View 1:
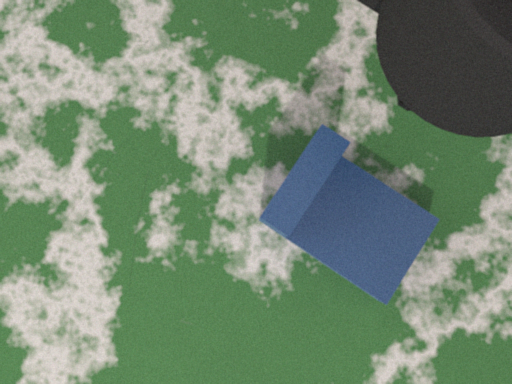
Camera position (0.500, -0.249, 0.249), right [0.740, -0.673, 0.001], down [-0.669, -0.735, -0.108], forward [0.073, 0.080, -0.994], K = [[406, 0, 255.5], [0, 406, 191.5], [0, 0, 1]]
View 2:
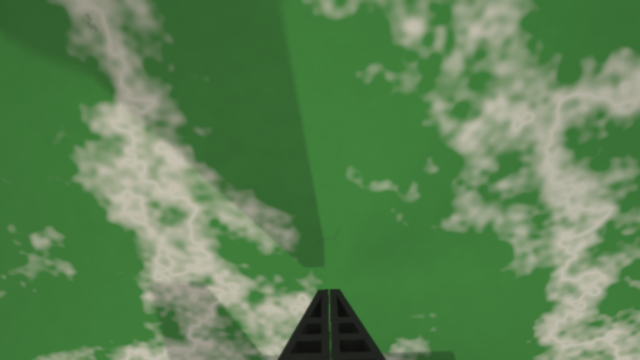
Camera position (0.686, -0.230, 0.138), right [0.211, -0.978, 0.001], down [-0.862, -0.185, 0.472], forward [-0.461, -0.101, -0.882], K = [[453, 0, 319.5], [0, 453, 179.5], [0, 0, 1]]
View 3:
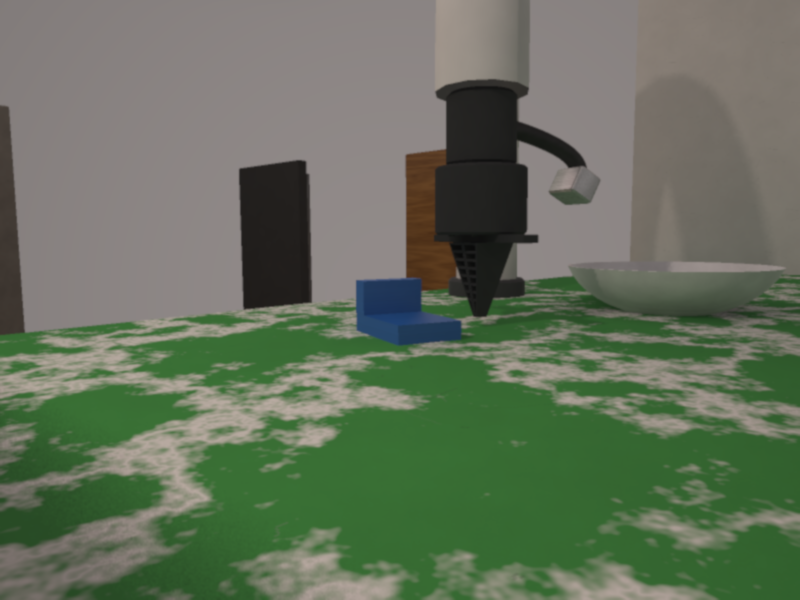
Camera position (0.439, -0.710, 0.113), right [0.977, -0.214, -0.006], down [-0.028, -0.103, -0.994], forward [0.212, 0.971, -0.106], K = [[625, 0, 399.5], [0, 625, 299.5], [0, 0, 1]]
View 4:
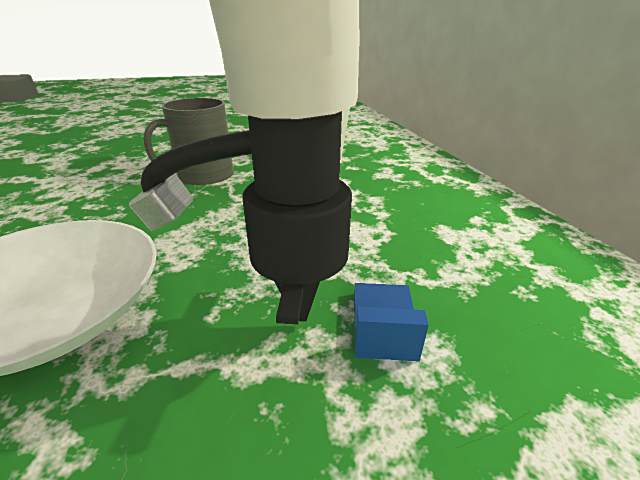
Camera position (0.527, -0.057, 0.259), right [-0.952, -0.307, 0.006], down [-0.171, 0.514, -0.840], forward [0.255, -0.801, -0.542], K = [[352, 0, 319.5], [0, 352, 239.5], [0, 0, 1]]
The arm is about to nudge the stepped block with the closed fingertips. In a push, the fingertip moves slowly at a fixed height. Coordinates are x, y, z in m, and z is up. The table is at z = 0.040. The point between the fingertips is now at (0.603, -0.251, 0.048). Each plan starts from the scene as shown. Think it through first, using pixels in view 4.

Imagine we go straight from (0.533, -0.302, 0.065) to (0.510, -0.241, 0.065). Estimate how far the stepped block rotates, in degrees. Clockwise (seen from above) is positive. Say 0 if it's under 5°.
Center of mass: (385, 320)
Path: (398, 282) to (420, 341)
Looking along the push, its line passes 0.016 m left of the center of mass.
Pushing on the left turns it clockwise.
Answer: 15

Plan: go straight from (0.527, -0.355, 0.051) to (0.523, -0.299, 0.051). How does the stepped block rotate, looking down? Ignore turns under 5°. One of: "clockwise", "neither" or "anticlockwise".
Center of mass: (385, 320)
Path: (410, 261) to (407, 298)
Looking along the push, its line passes 0.016 m left of the center of mass.
Pushing on the left turns it clockwise.
Answer: clockwise
